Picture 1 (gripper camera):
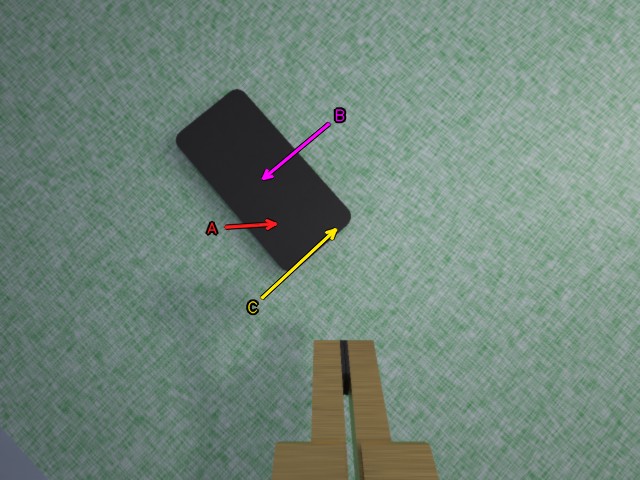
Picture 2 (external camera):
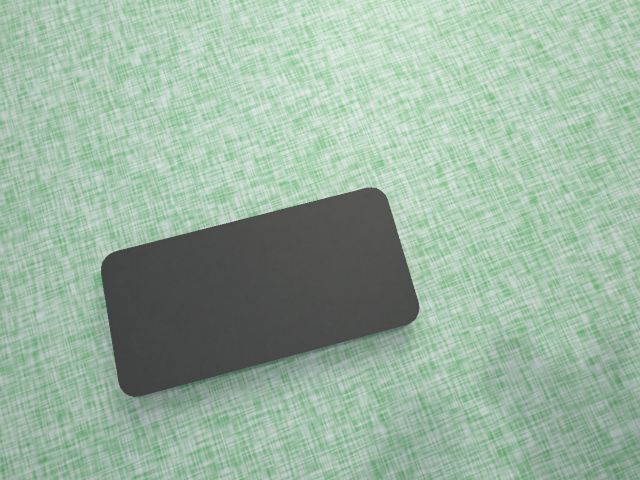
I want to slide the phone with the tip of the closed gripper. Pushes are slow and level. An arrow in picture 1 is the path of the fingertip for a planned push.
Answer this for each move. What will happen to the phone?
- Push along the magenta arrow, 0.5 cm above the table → It slides along with almost no turn.
